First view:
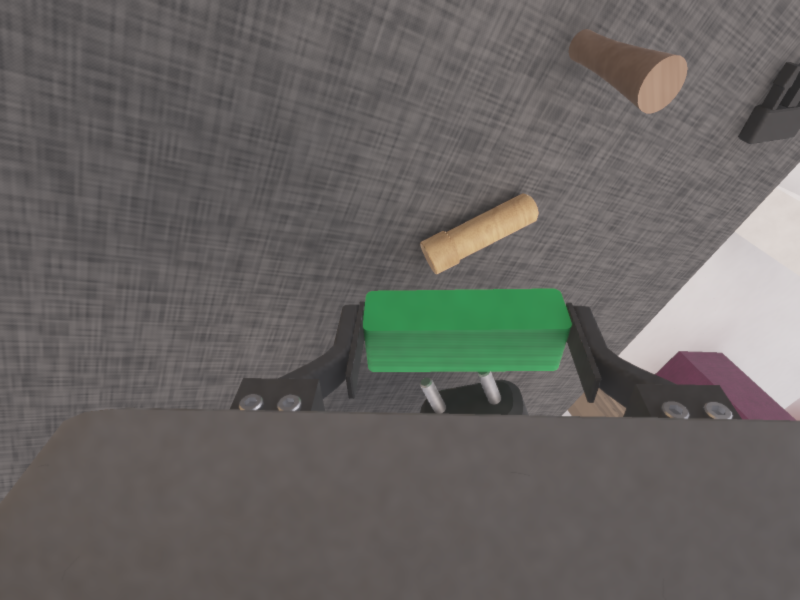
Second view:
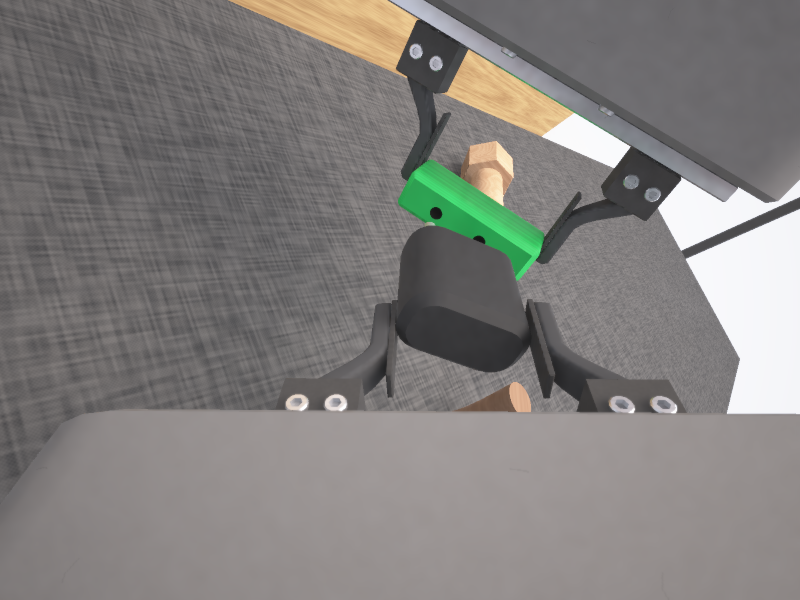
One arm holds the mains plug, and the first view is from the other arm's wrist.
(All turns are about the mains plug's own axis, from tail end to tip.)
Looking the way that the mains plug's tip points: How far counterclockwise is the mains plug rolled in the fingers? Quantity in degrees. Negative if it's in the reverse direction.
-26

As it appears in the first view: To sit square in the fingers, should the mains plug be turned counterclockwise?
No

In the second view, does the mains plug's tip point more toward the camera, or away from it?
Away
